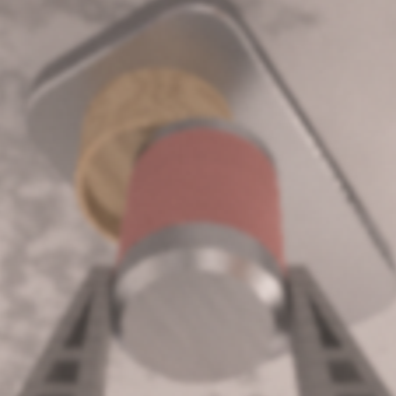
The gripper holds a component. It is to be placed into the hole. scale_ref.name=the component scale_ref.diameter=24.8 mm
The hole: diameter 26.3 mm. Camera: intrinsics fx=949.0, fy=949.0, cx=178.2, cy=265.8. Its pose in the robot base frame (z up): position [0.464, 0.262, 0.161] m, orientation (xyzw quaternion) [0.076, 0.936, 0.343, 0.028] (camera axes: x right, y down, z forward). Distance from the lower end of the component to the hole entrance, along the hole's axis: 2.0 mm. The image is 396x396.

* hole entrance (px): (157, 189)
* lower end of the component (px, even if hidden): (204, 175)
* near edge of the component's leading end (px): (205, 121)
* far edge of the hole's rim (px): (158, 248)
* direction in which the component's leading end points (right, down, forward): [0.04, -0.61, 0.79]
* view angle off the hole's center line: 36 degrees
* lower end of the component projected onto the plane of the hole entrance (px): (204, 169)
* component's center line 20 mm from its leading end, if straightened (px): (207, 251)
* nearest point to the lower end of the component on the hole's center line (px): (157, 196)
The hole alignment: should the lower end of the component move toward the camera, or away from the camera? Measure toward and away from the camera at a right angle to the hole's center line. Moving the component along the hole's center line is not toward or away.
away
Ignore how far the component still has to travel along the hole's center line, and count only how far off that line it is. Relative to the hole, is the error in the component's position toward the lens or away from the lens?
Toward the lens
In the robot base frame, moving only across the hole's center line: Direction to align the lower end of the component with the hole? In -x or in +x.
+x
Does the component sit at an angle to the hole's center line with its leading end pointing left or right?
right
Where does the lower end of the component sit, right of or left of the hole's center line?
right
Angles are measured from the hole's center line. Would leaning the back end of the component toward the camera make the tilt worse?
Yes
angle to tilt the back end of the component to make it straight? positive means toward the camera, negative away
-2°
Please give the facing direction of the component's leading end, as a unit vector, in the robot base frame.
[-0.04, 0.05, -1.00]
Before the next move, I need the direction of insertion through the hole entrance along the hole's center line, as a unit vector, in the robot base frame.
[0.00, 0.00, -1.00]
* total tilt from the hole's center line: 4 degrees
